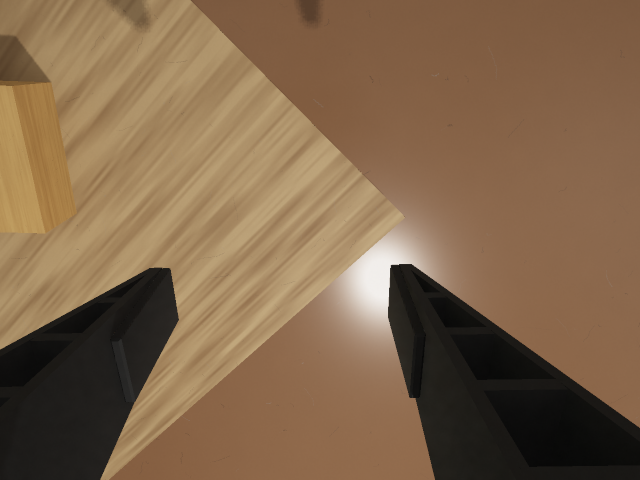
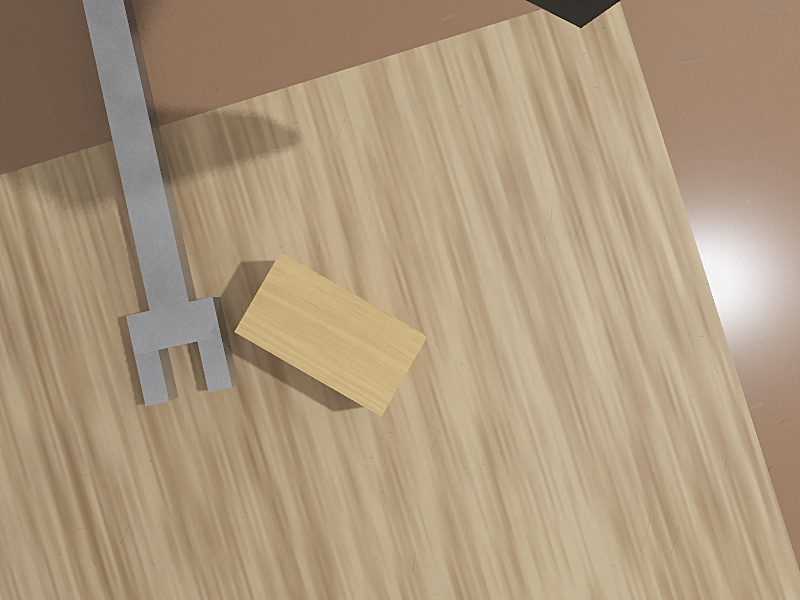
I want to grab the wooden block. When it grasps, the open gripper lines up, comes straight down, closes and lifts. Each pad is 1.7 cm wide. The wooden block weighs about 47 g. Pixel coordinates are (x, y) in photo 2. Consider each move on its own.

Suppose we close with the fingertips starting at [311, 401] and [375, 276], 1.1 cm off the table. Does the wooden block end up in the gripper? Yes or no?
Yes

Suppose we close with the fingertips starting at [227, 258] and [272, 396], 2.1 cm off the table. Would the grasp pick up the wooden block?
No

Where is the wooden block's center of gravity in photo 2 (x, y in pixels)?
[334, 333]

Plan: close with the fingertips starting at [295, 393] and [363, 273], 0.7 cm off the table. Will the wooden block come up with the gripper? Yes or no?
Yes

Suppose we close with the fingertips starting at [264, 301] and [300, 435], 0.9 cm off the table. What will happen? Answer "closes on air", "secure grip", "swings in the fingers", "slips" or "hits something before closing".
hits something before closing

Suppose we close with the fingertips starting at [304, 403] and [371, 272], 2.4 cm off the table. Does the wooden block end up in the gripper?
Yes

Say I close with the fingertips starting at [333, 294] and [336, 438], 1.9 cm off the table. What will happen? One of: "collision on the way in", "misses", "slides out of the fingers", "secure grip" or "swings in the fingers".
collision on the way in

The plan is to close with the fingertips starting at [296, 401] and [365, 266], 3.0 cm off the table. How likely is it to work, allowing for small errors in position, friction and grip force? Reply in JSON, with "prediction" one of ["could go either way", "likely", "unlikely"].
{"prediction": "could go either way"}

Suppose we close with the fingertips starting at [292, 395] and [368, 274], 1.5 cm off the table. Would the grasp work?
Yes.

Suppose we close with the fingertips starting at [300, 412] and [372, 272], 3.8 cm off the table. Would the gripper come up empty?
Yes
